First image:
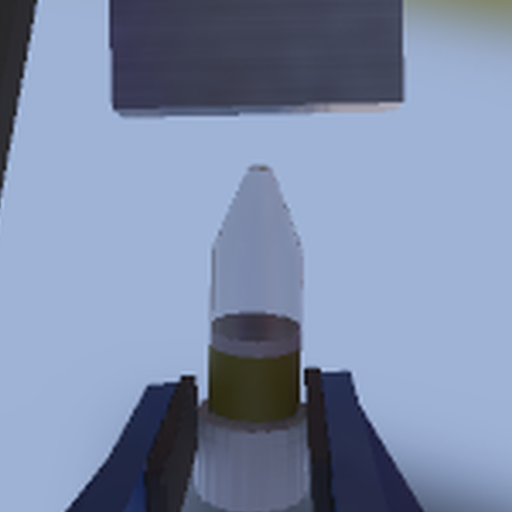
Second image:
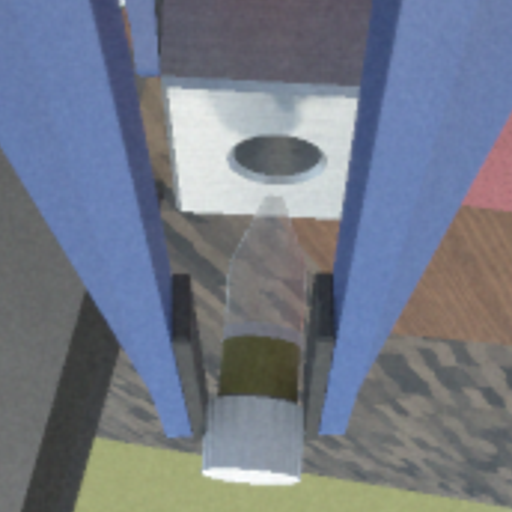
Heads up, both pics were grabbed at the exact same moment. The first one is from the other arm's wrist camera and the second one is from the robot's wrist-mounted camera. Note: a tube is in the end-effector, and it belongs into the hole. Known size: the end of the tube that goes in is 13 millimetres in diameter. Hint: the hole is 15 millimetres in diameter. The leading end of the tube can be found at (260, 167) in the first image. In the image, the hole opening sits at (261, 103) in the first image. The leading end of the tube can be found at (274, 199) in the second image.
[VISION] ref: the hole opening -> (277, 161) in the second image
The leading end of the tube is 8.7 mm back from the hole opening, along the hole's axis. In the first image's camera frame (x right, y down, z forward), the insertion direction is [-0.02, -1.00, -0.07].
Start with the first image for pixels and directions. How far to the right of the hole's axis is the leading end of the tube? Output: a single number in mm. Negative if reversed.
-0.4
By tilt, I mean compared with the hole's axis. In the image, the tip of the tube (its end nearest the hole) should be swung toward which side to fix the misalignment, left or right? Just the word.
left
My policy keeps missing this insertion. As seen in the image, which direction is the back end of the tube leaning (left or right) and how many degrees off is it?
Left, 3 degrees
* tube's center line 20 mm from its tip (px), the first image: (256, 307)
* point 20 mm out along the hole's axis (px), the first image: (264, 243)
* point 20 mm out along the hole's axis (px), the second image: (273, 272)
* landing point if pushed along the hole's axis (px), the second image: (275, 150)
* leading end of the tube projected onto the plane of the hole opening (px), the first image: (258, 105)
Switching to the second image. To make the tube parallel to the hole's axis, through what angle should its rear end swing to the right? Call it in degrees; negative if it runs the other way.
3
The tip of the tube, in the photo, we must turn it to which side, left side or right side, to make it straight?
left
